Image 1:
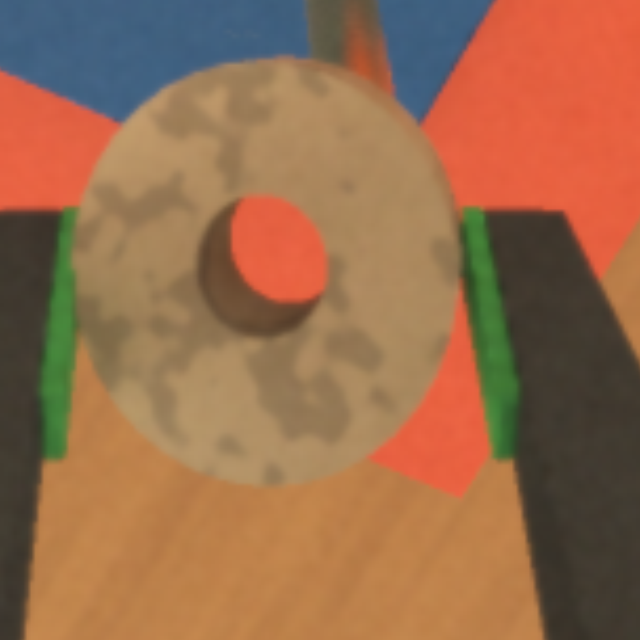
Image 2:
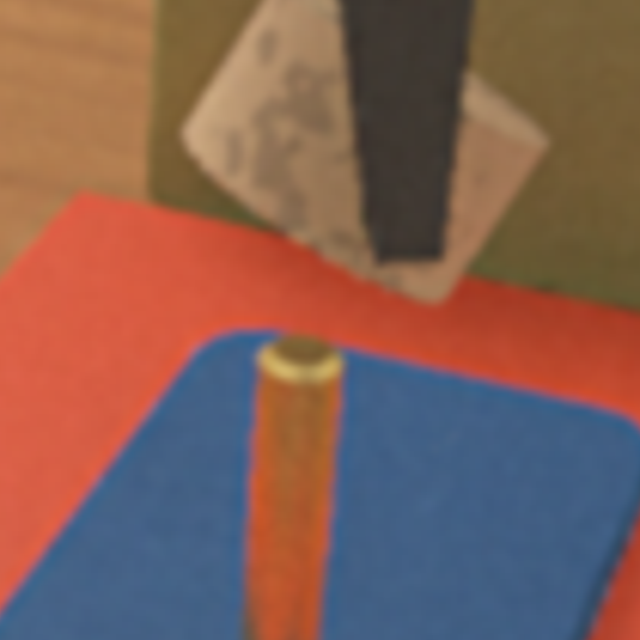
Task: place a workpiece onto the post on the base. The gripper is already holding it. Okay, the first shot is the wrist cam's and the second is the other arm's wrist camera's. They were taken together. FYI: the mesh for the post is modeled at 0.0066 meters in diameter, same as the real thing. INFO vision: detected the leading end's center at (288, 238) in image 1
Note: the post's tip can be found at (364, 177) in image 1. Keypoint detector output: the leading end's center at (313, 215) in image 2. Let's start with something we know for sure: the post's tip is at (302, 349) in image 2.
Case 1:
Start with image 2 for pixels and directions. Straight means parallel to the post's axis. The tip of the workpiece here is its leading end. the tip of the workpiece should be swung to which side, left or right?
right

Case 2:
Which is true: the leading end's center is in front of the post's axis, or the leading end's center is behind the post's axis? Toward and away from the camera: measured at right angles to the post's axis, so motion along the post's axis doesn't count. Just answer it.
behind

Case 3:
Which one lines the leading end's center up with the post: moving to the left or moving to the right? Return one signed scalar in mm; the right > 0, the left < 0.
0.0

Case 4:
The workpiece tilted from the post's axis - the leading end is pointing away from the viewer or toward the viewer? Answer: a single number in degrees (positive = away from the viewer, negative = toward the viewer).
-16
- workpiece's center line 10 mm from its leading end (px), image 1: (270, 256)
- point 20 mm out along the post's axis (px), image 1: (390, 370)
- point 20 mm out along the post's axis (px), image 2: (320, 119)
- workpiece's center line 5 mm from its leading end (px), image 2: (347, 161)
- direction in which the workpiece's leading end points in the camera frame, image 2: [-0.51, 0.82, 0.24]
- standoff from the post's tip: 8.6 mm
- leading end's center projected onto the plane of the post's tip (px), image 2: (306, 309)
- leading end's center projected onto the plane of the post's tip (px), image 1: (283, 163)
